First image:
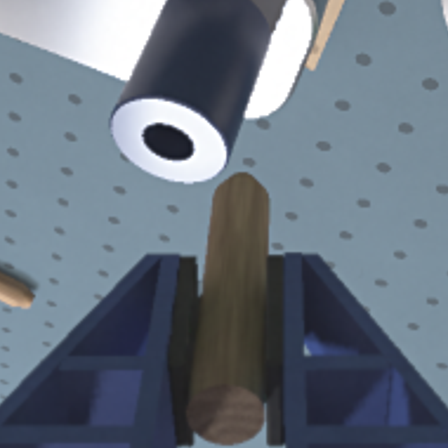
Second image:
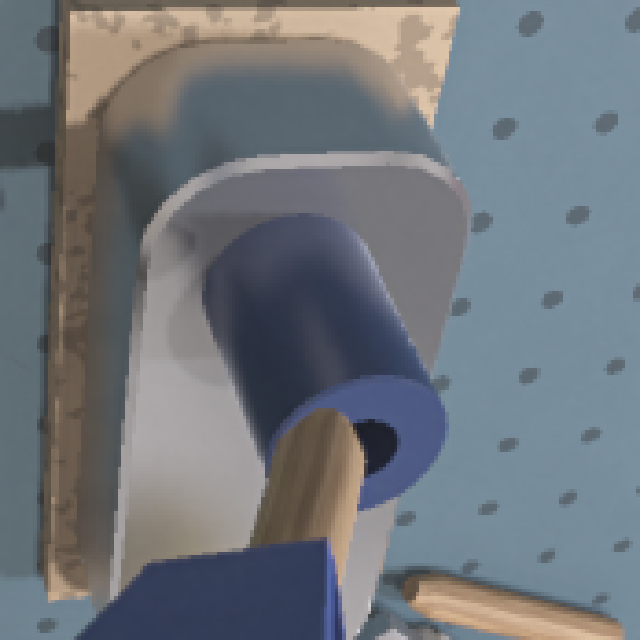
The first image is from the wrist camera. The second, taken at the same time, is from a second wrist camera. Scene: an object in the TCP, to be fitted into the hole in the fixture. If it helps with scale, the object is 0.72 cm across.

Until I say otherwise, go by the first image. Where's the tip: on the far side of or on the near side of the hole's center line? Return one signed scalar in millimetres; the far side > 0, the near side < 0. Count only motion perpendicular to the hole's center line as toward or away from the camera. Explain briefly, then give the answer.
The first image: tip at (242, 185), hole at (168, 142)
The second image: tip at (327, 428), hole at (358, 451)
Let g be the gap along the axis, d the offset away from the first image's camera, and s the offset to the right in the first image
s ≈ 11.3 mm
In the first image it looks 1.4 mm out along the axis: 0.79 g + 0.62 d - 0.03 s = 1.4
In the second image it looks -1.6 mm across the axis (right is positive): 0.89 d + 0.46 s = -1.6
Solving: g = 8.2 mm, d = -7.6 mm
Answer: -7.6
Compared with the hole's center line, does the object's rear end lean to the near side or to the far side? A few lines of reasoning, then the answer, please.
If it were straight, the object would be seen about 53° from end-on
It's seen about 28° from end-on
Its rear end leans 53 - 28 = 25° to the near side, so its tip points to the far side
Answer: Near side
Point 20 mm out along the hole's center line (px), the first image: (121, 255)
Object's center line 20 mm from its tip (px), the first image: (236, 268)
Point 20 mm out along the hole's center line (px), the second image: (430, 617)
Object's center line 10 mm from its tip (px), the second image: (309, 503)
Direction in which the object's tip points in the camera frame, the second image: [0.14, -0.64, 0.75]
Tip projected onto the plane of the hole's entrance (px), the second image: (299, 361)
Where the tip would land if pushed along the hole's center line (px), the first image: (258, 139)
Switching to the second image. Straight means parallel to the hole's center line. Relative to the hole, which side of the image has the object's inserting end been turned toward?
Right
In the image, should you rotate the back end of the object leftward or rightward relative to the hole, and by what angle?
Rightward, 20°
